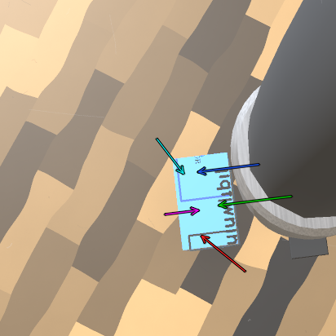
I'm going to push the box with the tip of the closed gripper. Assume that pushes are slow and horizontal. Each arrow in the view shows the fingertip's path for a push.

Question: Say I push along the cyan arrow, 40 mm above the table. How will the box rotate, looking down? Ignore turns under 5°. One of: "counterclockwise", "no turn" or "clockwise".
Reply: no turn
